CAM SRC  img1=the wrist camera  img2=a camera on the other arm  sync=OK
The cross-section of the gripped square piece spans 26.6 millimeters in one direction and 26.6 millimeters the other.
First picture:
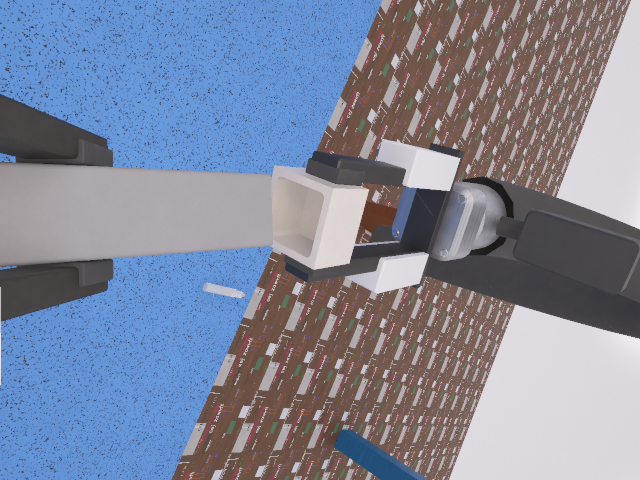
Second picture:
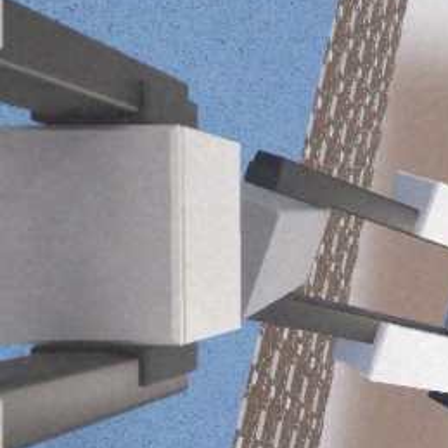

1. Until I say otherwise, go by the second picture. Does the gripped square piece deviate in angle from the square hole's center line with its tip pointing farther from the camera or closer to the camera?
closer
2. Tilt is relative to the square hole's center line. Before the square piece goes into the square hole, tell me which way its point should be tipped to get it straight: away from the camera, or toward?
Away
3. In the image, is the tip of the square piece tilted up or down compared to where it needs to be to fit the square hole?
down
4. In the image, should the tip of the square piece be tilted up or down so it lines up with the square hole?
up
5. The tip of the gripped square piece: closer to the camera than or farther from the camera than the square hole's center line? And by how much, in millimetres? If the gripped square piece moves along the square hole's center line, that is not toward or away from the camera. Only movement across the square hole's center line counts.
farther, 0.3 mm
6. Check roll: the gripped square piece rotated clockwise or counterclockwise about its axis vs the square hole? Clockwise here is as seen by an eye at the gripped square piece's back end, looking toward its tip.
counterclockwise
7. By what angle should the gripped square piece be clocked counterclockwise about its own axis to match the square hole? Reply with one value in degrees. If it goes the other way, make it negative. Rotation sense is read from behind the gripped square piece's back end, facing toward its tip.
-20
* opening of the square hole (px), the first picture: (293, 216)
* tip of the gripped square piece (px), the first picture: (252, 210)
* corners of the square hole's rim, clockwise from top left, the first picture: (277, 174), (325, 194), (309, 259), (265, 235)
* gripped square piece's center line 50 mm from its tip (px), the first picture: (118, 213)
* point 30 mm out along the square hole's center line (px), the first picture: (238, 218)
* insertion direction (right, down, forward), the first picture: [0.65, -0.06, 0.76]
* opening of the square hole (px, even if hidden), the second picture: (148, 235)
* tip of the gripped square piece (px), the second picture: (201, 248)
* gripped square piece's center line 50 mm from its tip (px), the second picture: (253, 238)
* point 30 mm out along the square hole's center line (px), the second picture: (214, 236)
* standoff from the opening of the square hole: 23.5 mm
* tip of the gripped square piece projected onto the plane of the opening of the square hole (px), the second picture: (147, 250)
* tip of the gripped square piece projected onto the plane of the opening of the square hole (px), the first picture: (294, 210)
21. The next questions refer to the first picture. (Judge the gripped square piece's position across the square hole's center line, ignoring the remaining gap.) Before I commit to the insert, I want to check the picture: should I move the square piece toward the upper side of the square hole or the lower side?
Move it toward the lower side in the picture.
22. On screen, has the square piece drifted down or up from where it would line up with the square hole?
Up
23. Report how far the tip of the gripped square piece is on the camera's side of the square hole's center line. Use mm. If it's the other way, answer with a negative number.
+0.7
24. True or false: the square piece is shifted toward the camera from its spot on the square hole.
True
